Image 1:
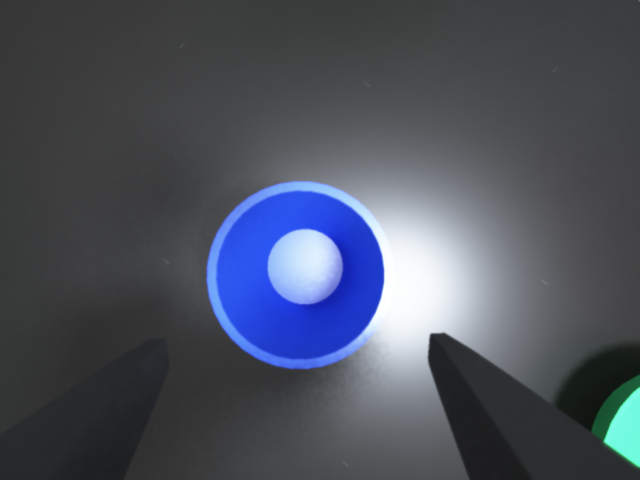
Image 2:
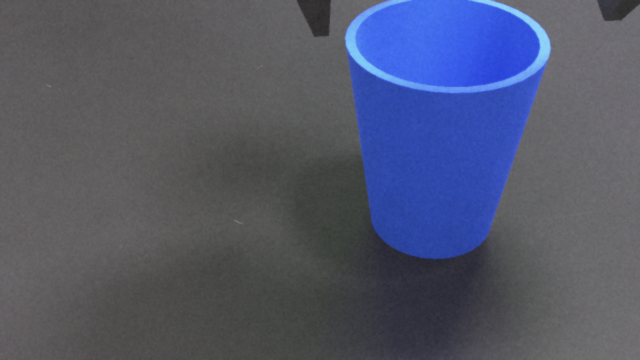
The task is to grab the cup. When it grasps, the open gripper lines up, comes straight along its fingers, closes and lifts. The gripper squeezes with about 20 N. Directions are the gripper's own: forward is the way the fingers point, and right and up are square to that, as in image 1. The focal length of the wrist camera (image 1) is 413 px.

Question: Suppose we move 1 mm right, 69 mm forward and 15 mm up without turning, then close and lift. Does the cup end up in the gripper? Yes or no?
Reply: Yes

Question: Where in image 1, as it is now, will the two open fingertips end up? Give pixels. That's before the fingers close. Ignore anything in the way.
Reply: [212, 244] and [395, 241]

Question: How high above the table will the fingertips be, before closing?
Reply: 48 mm

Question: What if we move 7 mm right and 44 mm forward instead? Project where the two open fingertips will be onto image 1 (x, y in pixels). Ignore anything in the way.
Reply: [216, 294] and [418, 290]

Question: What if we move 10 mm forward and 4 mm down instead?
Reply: [177, 345] and [420, 340]
